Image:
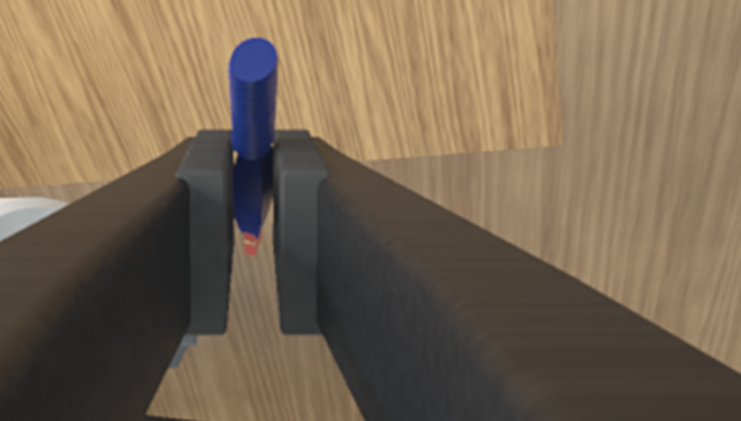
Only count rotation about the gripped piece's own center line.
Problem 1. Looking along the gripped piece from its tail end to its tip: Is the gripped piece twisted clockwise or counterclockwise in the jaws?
Clockwise
